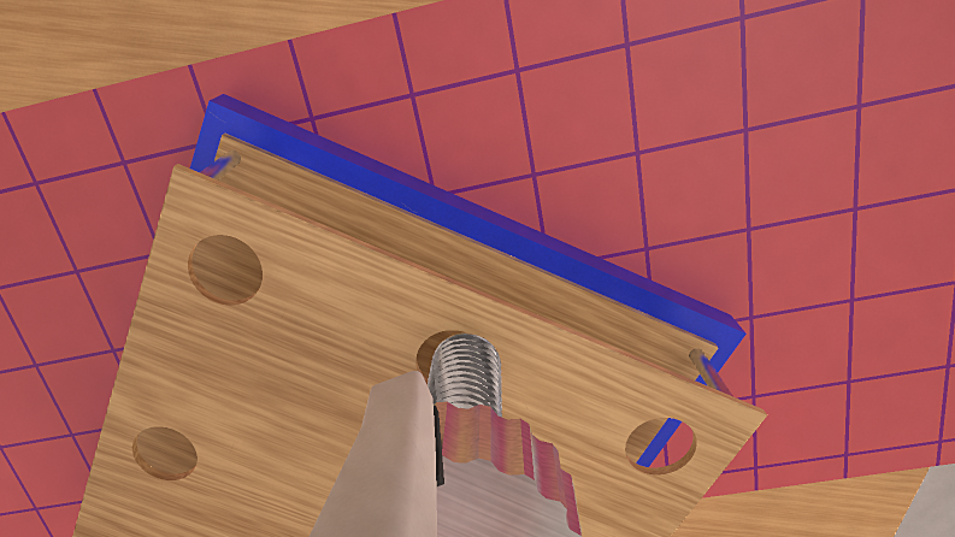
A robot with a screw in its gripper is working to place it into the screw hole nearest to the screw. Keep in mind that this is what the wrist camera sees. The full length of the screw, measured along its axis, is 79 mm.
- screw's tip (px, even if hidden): (466, 362)
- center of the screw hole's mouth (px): (452, 362)
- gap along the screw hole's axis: 4.7 mm
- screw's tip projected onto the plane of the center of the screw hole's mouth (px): (466, 354)

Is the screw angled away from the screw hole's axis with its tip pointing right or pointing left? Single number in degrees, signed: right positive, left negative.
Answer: +3

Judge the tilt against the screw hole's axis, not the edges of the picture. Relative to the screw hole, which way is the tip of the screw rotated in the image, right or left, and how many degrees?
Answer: Right, 3 degrees

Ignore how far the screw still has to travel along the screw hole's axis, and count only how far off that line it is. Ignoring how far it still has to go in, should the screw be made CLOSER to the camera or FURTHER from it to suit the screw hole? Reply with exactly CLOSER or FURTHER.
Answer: FURTHER

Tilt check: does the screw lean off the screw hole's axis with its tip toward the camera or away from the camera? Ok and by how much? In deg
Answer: away, 1°
